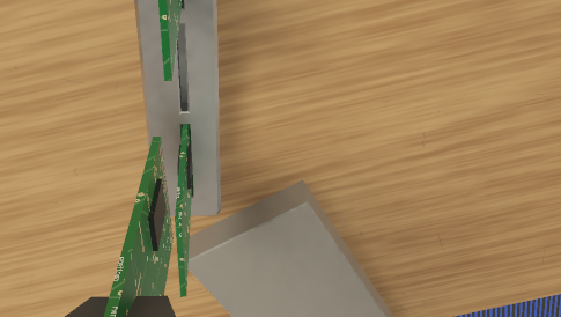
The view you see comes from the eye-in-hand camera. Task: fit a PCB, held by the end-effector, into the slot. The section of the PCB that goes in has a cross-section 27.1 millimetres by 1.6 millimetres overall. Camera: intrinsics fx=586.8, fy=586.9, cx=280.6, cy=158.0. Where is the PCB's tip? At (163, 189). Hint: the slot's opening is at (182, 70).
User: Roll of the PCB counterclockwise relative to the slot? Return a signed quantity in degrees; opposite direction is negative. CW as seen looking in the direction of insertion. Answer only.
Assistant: 2.3
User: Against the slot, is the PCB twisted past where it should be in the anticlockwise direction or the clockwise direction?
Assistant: anticlockwise
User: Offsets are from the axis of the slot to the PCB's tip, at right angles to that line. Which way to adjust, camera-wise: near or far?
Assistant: Near.
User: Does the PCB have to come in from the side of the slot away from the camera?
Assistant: Yes
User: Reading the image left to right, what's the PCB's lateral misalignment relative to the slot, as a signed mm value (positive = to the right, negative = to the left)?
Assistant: -1.3 mm
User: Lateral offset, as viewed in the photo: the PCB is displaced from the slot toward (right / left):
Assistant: Left
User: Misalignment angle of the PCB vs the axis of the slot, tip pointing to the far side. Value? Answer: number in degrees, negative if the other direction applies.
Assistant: 1.8
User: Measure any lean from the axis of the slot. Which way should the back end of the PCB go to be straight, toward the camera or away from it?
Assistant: Away from the camera, by 1.8°.
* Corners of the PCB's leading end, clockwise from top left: (153, 135), (160, 135), (173, 237), (166, 238)
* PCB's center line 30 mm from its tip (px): (143, 285)
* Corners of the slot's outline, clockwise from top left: (175, 24), (183, 25), (188, 112), (180, 112)
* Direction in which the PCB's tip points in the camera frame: [-0.05, -0.52, 0.85]
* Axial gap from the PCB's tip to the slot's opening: 52.7 mm
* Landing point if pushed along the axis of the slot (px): (176, 82)
